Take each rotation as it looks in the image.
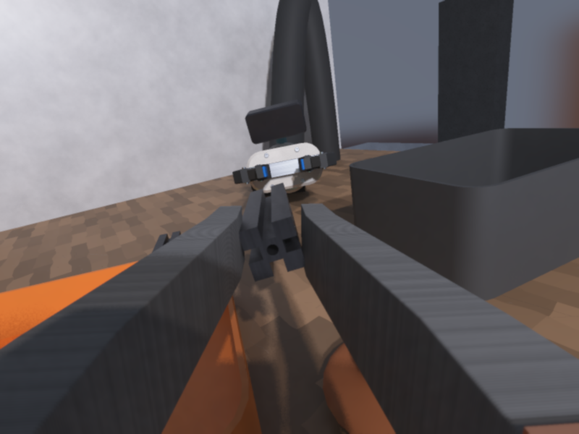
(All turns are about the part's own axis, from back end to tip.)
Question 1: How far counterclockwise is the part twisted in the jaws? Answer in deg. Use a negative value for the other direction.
15
